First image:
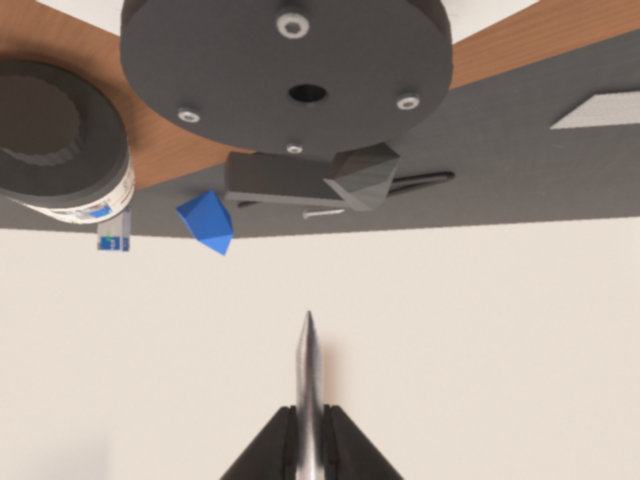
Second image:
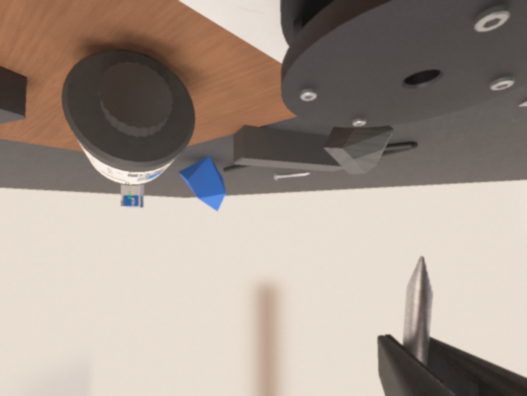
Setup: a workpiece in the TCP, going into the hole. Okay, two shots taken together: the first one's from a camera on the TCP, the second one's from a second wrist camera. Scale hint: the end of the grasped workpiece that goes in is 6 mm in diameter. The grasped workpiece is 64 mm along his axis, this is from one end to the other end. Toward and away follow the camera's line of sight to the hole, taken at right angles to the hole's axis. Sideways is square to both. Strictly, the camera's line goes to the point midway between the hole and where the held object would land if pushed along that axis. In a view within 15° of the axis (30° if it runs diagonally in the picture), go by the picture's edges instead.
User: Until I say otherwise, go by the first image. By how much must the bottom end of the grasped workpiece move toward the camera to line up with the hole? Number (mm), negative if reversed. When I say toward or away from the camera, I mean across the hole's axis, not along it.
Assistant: 2.8
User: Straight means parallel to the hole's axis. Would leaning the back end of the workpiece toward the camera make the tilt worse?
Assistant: No
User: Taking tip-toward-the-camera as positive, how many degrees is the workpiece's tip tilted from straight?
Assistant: 10 degrees
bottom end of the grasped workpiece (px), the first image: (308, 311)
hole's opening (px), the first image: (307, 96)
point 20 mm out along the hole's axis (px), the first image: (307, 190)
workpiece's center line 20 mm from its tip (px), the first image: (309, 399)
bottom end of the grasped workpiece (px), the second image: (422, 256)
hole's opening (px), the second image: (421, 79)
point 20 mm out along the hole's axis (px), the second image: (424, 157)
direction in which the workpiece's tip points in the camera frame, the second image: [0.00, -0.99, -0.12]
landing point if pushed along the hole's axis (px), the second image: (415, 85)
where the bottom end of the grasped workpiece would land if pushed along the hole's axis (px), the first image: (308, 103)
